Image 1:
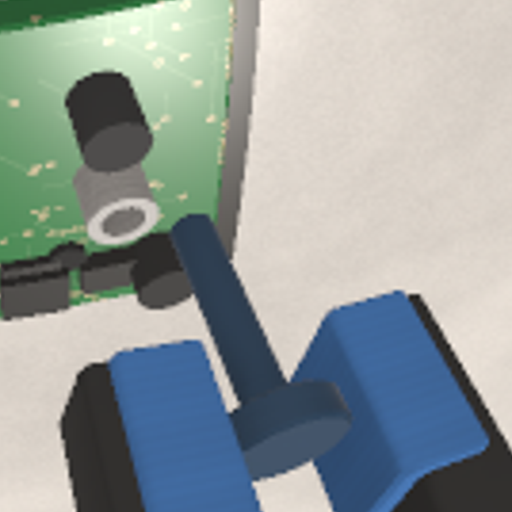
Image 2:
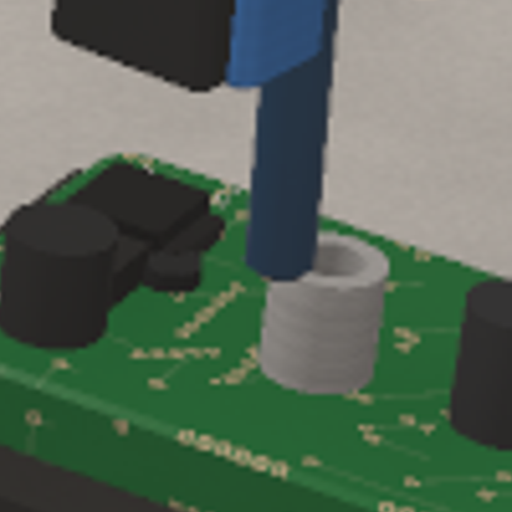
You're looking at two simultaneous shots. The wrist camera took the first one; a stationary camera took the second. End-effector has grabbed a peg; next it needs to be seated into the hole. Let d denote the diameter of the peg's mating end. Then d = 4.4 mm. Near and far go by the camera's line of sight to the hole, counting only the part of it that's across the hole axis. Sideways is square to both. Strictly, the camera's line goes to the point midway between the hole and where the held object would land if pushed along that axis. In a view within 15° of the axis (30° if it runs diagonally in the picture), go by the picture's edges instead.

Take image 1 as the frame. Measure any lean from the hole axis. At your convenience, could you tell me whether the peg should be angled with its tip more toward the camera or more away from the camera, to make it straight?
Away

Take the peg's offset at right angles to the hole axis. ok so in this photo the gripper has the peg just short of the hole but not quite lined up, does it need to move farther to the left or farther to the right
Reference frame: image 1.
farther to the left

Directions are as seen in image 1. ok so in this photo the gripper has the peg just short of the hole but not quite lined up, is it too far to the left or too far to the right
too far to the right

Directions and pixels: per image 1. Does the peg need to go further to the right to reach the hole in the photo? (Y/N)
N
